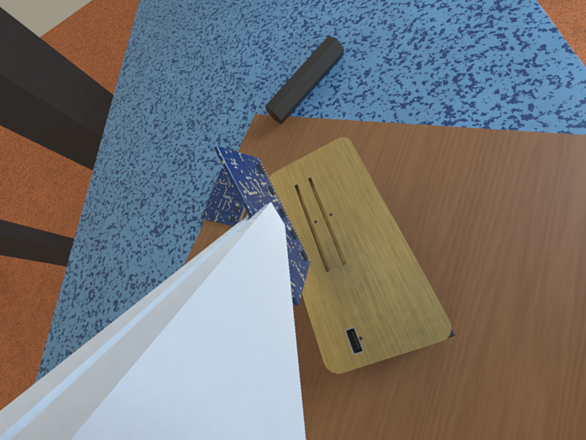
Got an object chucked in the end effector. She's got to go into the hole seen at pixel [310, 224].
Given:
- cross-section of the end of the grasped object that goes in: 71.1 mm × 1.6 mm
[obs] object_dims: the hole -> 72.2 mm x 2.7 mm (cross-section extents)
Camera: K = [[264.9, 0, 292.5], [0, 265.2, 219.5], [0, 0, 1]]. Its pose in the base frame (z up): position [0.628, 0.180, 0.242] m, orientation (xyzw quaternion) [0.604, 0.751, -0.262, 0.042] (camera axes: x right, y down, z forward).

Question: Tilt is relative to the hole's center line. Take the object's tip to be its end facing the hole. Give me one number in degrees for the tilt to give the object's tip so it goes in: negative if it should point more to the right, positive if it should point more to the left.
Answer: -11°

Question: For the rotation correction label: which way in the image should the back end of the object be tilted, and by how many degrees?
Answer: Left, 11°

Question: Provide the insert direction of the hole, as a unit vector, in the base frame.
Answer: [0.00, 0.00, -1.00]

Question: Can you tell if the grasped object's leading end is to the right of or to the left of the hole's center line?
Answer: left

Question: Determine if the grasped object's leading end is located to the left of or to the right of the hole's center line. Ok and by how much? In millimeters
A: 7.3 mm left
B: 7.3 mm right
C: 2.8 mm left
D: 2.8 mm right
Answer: A

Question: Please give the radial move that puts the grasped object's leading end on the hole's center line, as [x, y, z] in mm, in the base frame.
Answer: [-2.0, 7.1, 0.0]

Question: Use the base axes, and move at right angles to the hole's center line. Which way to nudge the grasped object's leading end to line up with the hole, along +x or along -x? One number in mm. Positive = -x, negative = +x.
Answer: 2.0

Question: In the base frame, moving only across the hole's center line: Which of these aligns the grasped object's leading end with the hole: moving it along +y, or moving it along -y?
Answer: +y

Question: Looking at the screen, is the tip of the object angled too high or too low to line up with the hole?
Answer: Too high

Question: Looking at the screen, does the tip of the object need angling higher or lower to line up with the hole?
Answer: Lower

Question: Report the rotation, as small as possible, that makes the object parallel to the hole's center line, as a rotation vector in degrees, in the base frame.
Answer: [20, -26, 0]
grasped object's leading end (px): x=284, y=210
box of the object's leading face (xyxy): [258, 160, 309, 259]
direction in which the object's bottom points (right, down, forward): [0.15, -0.15, 0.98]
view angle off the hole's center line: 27 degrees
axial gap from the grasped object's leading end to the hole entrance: 29.0 mm
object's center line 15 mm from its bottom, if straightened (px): x=273, y=200
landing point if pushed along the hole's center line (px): x=300, y=225
